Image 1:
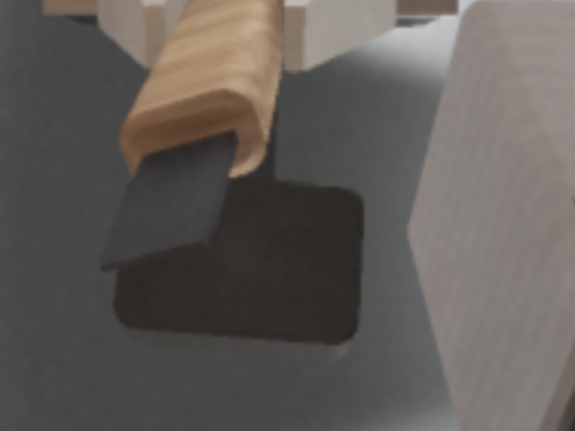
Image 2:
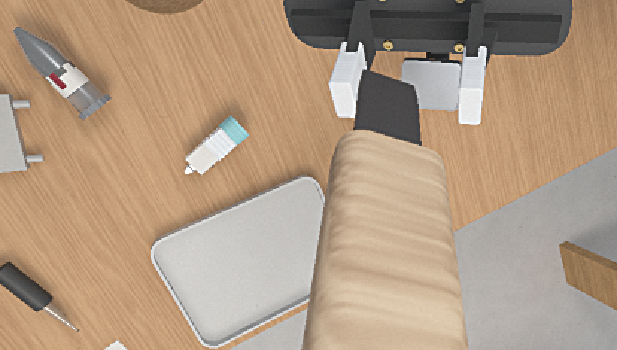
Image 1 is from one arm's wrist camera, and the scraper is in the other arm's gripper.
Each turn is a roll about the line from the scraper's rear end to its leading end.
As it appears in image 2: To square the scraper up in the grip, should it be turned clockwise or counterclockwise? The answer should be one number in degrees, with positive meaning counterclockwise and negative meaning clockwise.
18

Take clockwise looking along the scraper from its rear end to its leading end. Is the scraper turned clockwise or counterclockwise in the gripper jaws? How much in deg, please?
Clockwise, 18°

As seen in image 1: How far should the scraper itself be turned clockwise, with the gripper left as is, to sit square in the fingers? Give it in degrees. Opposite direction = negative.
18
